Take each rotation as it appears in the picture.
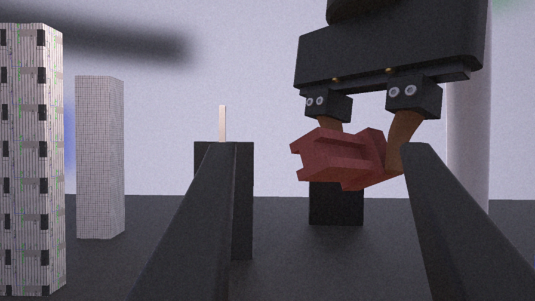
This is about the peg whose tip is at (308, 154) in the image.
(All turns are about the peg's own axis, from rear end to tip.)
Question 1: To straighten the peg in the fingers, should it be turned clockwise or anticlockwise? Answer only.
Clockwise
